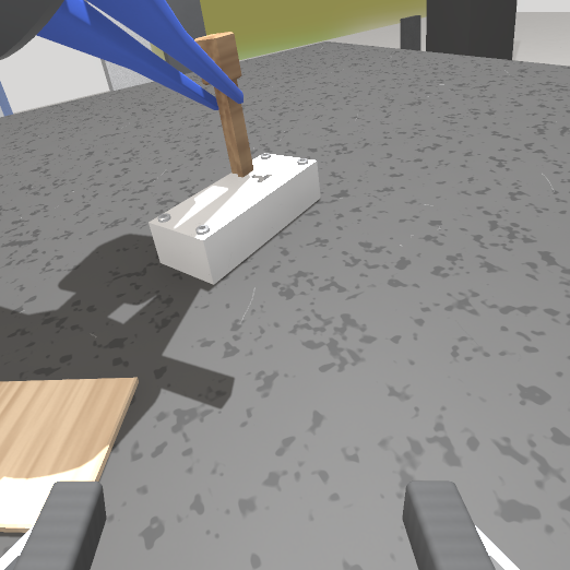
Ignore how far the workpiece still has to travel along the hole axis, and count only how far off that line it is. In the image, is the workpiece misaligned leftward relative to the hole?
Yes
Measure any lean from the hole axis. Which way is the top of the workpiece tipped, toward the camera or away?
away
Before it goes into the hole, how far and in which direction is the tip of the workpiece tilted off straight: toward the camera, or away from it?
2° toward the camera
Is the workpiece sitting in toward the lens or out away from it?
out
